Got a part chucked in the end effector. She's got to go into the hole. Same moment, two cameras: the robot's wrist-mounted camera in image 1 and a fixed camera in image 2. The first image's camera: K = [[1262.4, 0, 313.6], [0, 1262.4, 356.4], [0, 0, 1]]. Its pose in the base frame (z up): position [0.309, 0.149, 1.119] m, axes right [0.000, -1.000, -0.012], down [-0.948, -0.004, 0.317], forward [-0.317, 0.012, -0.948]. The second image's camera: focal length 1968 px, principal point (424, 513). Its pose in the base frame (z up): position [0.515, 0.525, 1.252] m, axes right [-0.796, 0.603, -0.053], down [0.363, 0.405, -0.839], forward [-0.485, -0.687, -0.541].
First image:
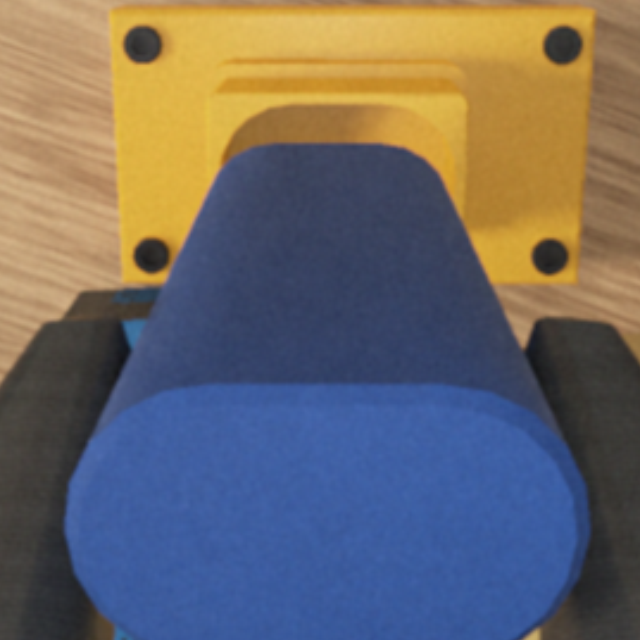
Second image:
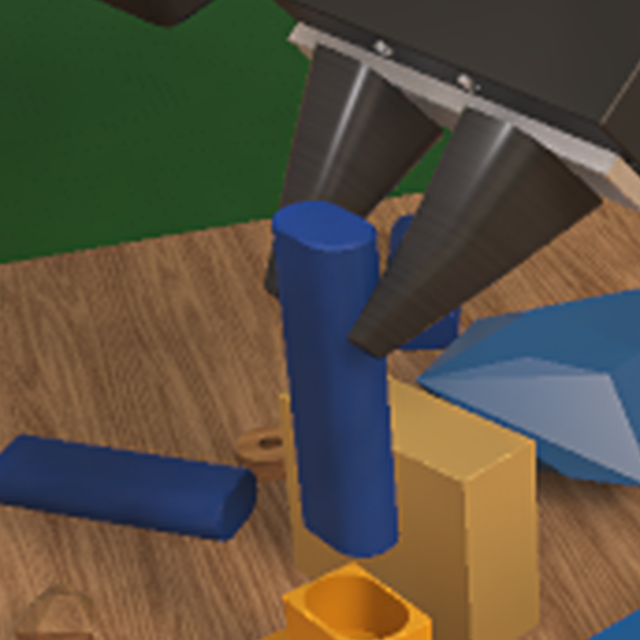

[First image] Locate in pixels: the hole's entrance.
(337, 180)

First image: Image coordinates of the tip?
(328, 215)

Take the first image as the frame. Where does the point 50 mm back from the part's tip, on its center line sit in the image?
(327, 333)

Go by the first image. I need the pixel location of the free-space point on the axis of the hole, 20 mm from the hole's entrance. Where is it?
(337, 208)

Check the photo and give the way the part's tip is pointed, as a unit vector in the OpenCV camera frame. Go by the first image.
[0.01, -0.32, 0.95]

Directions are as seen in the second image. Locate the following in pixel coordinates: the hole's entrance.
(356, 607)

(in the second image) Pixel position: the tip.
(350, 530)

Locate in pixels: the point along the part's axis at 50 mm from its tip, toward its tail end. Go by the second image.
(336, 368)

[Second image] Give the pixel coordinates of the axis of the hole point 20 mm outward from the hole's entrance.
(350, 547)

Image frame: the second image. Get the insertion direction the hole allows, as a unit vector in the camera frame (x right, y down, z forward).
[0.05, 0.84, 0.54]

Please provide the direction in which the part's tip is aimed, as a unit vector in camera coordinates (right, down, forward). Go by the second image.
[0.05, 0.84, 0.54]

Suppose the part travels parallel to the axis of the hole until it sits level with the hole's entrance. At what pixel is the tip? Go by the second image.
(357, 609)

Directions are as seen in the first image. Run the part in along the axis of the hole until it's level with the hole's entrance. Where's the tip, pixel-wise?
(328, 177)

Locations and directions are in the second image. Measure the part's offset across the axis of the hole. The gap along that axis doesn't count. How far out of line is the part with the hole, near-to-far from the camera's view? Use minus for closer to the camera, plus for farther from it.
-1.3 mm

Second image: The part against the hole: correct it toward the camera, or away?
away

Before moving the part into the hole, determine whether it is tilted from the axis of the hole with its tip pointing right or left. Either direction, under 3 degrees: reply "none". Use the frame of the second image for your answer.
none

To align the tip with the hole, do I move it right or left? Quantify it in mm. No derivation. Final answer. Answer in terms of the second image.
left, 0.4 mm

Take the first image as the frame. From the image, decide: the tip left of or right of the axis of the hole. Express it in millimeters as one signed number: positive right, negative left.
-1.3

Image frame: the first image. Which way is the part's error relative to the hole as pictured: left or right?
Left
